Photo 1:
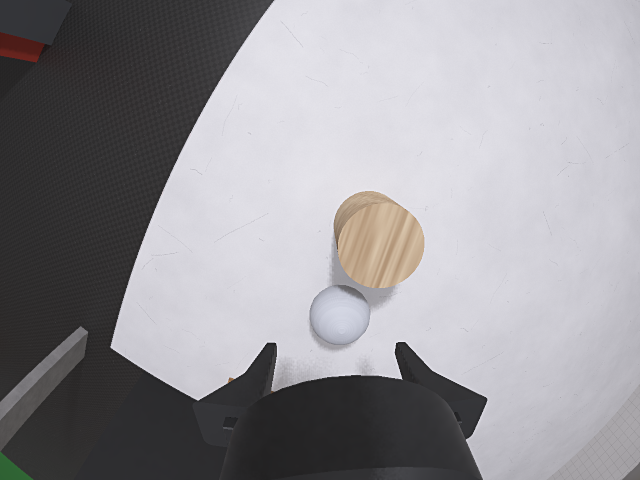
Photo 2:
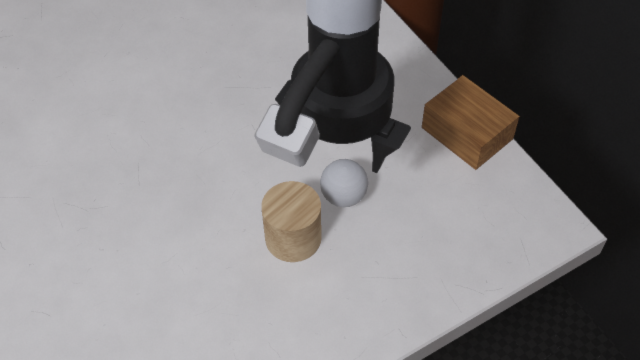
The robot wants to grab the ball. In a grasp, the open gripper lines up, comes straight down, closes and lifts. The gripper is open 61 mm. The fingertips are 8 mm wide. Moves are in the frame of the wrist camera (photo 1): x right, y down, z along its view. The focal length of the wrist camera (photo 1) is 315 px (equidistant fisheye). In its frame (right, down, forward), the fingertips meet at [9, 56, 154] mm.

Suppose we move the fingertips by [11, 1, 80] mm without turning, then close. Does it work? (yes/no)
yes

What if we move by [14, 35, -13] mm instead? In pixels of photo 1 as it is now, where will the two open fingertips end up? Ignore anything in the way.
[305, 419] and [422, 414]

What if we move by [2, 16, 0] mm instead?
[282, 375] and [397, 374]
